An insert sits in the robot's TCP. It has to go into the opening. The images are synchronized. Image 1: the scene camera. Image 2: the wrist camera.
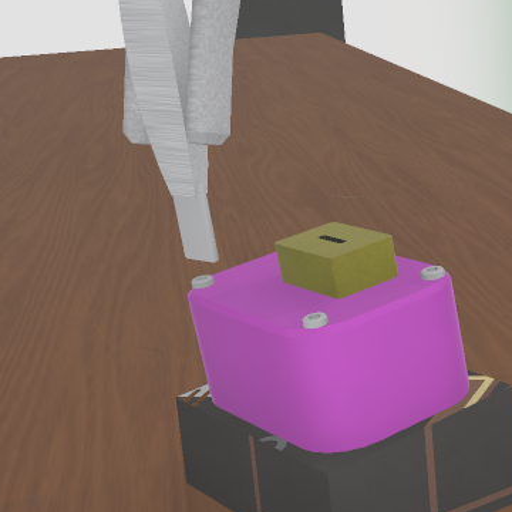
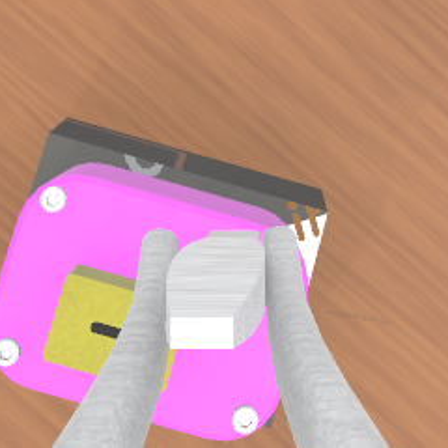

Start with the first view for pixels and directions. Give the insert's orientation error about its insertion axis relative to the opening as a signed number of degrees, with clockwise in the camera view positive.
-16°
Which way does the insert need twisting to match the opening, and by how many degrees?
Clockwise, 16°
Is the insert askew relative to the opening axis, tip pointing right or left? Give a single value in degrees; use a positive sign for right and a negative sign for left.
-2
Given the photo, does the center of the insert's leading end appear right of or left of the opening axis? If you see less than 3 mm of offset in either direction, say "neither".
Left
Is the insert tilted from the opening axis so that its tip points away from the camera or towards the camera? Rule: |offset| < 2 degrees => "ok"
Away
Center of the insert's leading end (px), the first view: [202, 259]
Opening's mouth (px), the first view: [332, 239]
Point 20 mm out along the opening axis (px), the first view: [312, 142]
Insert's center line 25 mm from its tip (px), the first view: [178, 138]
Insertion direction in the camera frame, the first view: [0.15, 0.94, 0.30]
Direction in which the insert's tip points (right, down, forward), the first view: [0.11, 0.93, 0.35]
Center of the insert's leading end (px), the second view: [234, 234]
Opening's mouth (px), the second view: [115, 333]
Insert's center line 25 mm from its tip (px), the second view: [226, 260]
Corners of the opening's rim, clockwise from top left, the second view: [92, 320], [142, 334], [138, 345], [89, 331]
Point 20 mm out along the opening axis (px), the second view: [100, 368]
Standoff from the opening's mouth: 0.4 mm
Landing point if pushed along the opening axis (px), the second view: [234, 234]
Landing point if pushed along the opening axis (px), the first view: [202, 260]
